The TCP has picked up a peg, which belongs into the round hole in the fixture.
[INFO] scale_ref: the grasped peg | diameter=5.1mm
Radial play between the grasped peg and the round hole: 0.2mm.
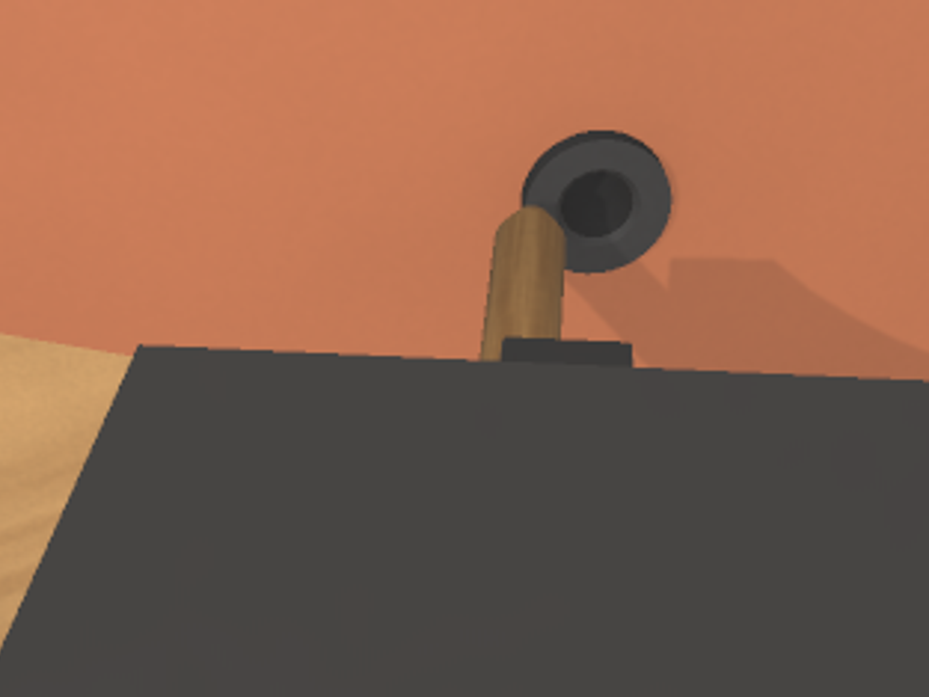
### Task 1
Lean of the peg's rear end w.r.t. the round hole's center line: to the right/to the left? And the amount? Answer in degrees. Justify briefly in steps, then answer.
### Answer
Leading end at (531, 221)
10 mm back along its center line: (525, 296)
If it were straight, that would be at (556, 293)
The difference has a component of 30.3 px to the left
At about 14.9 px/mm, that's 30.3 / 14.9 = 2.0 mm
Its rear end leans asin(2.0 / 10) = 12° that way, so its leading end points to the right
Answer: Left, 12°
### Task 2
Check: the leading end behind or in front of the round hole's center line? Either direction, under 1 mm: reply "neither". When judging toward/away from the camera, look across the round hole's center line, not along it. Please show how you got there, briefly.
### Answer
Leading end at (531, 221), round hole at (598, 208)
Gap along the axis ≈ 1.8 mm
Pushed straight in, it lands at (527, 209)
Its miss has a component of 25.1 px toward the viewer
Scale that way ≈ 11.81 px/mm
Offset = 25.1 / 11.81 = 2.1 mm
Answer: In front
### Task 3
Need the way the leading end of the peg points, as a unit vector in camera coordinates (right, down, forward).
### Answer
[0.03, -0.60, 0.80]
